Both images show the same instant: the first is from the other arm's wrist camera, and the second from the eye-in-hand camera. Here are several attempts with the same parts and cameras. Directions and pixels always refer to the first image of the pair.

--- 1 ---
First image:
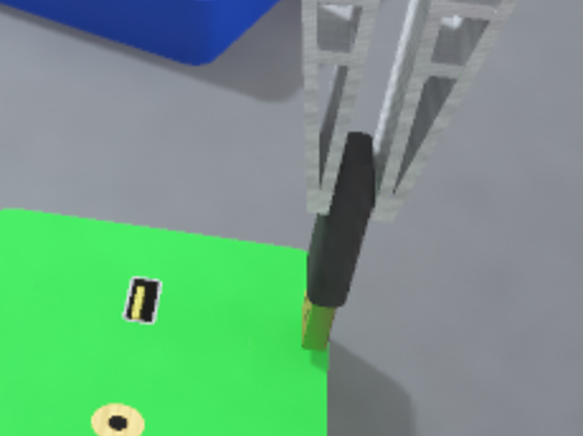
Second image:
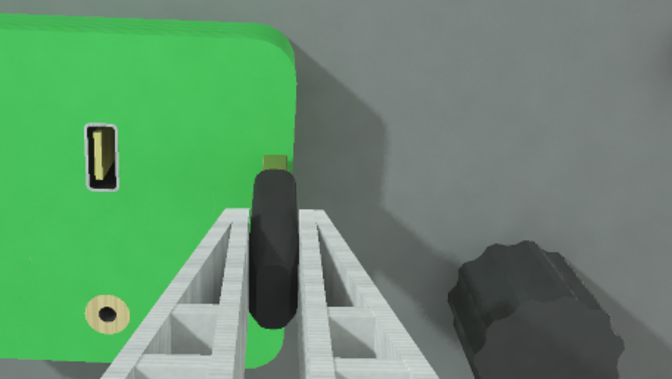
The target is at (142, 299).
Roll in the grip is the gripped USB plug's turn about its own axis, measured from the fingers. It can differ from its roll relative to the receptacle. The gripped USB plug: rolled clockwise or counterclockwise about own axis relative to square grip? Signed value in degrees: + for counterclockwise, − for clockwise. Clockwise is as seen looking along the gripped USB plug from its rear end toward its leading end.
0.0

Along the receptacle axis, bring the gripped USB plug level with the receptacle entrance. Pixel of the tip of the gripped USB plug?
(311, 336)

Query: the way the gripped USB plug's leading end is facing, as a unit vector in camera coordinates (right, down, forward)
[-0.04, 0.73, 0.68]

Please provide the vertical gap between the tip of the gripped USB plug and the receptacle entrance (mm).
1.6 mm

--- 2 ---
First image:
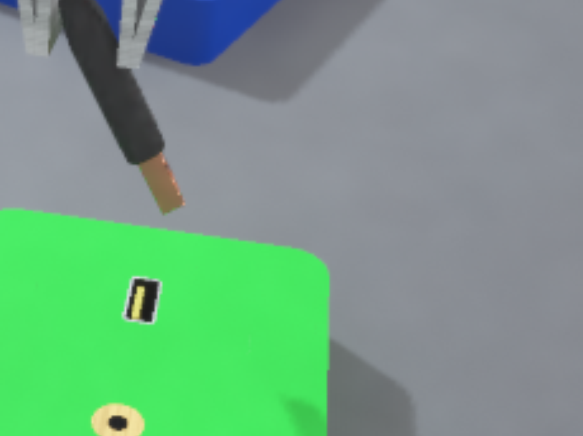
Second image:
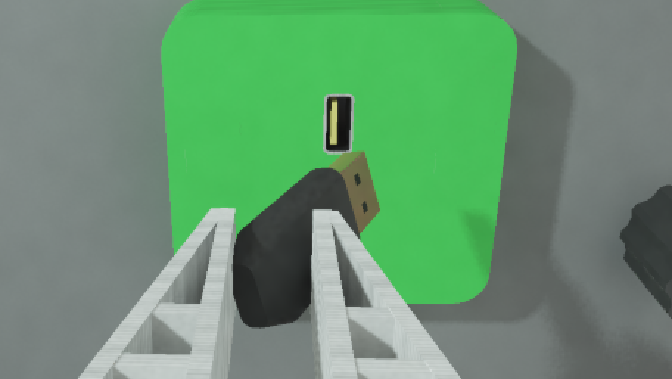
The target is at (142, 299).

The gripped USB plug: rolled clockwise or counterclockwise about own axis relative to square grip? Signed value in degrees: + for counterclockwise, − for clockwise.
19.3

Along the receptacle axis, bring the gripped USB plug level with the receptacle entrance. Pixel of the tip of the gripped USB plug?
(154, 305)

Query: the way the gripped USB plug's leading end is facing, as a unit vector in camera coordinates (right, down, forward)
[0.44, 0.71, 0.55]

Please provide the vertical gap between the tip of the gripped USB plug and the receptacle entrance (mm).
26.3 mm

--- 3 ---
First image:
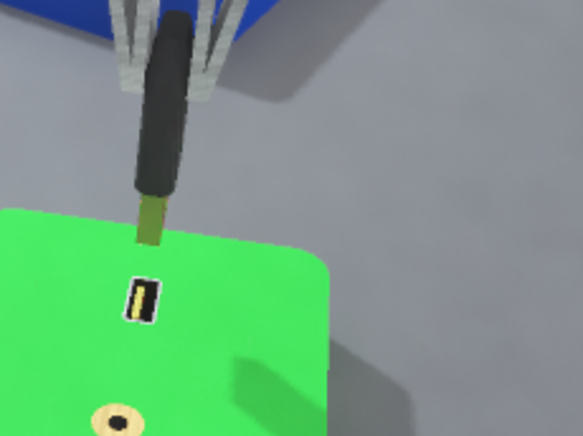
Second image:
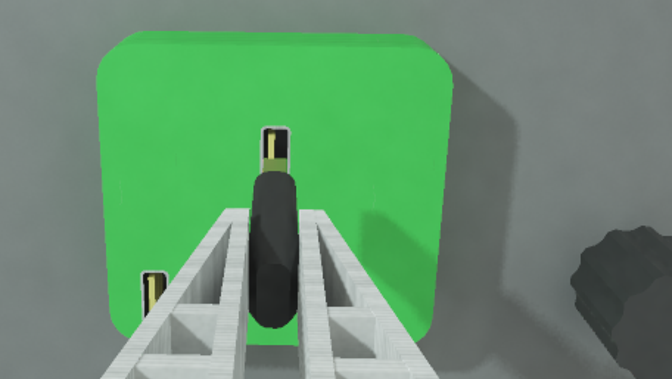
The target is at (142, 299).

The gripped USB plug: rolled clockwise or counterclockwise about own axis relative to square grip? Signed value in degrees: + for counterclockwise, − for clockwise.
0.0

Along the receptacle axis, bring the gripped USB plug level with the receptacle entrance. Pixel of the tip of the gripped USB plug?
(142, 299)

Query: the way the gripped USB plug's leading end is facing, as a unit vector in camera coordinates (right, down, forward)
[-0.04, 0.73, 0.68]

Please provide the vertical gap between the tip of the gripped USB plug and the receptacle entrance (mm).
18.0 mm

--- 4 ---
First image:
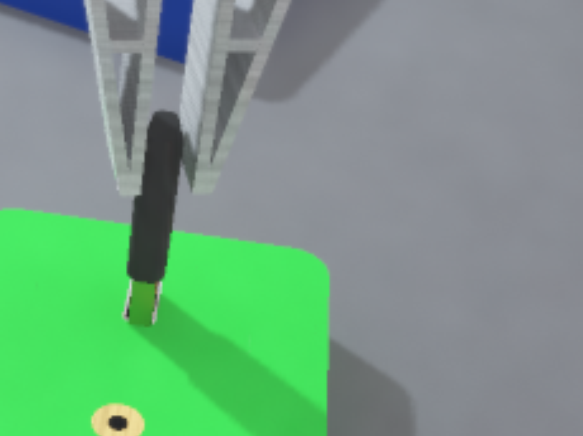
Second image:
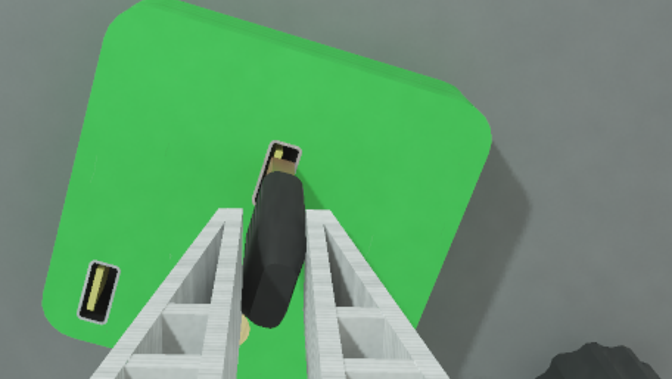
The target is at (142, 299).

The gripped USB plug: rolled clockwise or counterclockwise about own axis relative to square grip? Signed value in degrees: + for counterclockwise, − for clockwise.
-15.4

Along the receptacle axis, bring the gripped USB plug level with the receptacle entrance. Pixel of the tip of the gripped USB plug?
(142, 307)

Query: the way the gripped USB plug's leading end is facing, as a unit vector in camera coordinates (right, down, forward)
[-0.04, 0.73, 0.68]

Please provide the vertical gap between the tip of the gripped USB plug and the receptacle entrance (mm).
0.1 mm
